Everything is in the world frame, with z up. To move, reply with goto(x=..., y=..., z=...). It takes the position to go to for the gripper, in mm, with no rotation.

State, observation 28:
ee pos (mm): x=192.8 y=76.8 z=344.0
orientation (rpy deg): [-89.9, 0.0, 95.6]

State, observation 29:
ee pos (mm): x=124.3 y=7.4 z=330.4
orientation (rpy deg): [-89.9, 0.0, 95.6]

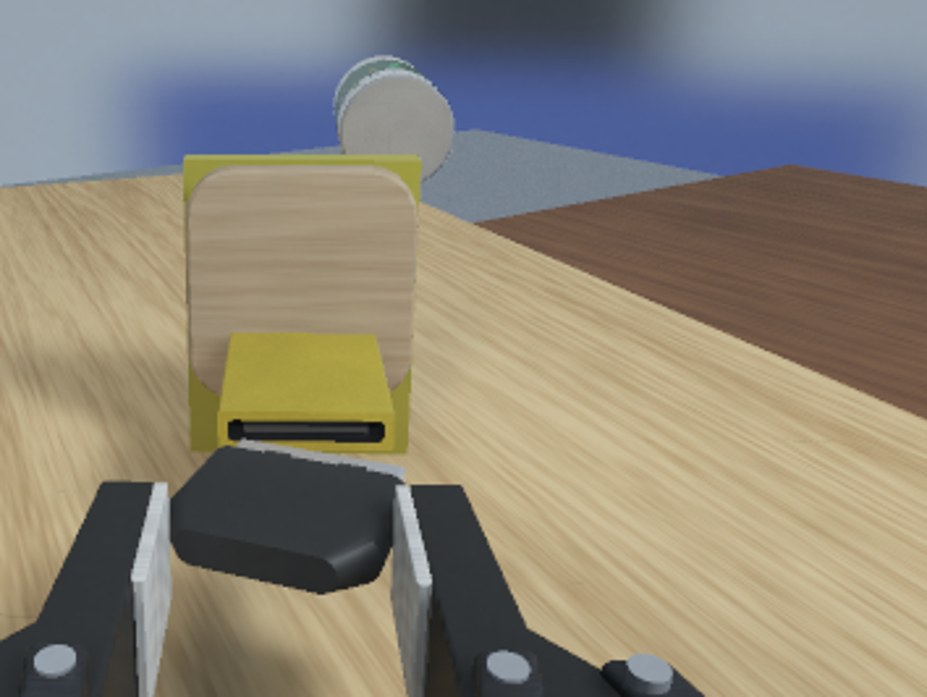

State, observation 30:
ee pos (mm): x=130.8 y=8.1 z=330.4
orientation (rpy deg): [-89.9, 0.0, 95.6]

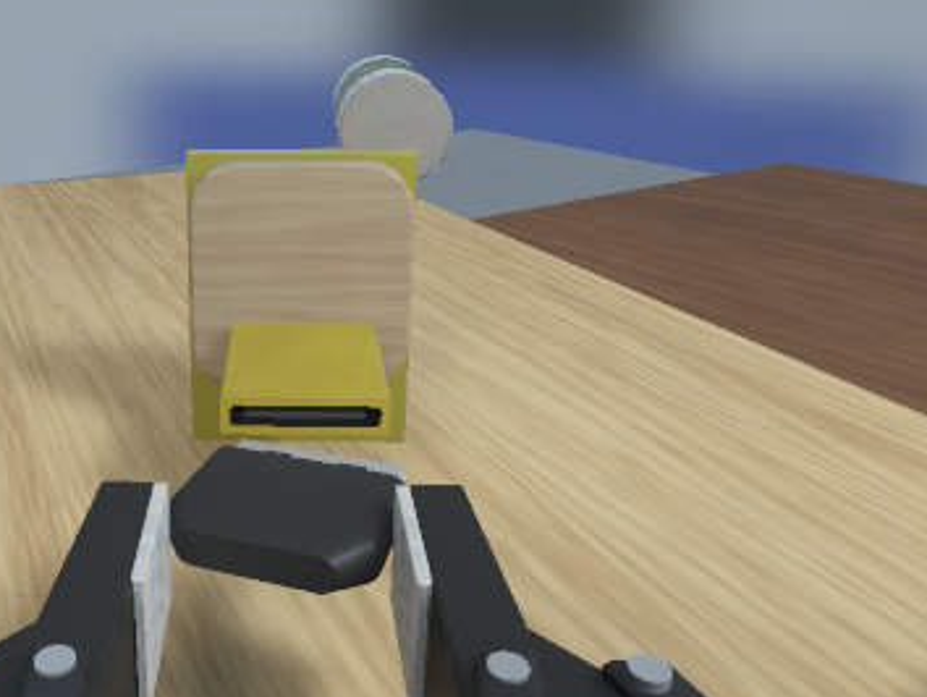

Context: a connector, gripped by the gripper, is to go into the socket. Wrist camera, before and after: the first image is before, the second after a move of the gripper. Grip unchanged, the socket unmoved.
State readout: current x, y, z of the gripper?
x=130.8 y=8.1 z=330.4

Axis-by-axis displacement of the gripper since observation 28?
x=-62.0 y=-68.7 z=-13.6
